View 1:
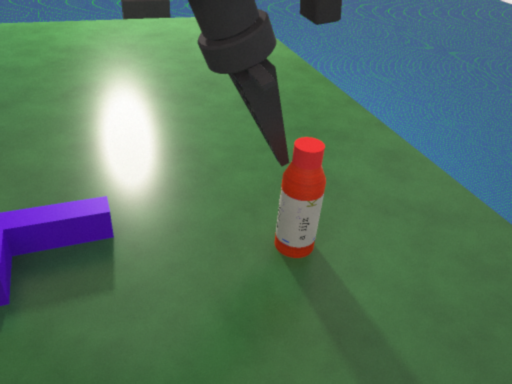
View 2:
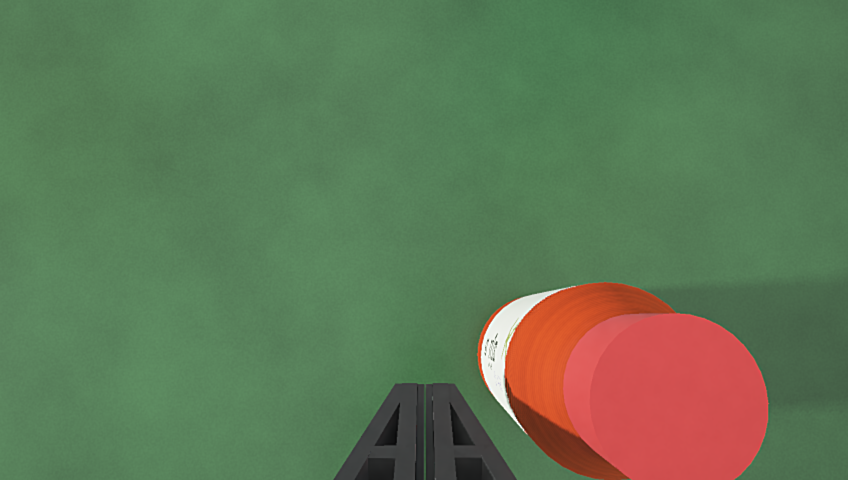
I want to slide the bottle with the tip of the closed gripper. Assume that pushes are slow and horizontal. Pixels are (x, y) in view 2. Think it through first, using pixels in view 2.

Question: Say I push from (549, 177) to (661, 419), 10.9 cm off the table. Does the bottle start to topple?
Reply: Center of mass: (573, 367)
The push is 10.9 cm up, and the edge of the base is 2.1 cm past the center of mass.
Tipping takes table friction over about 0.2, and most tables have more.
Answer: Yes.
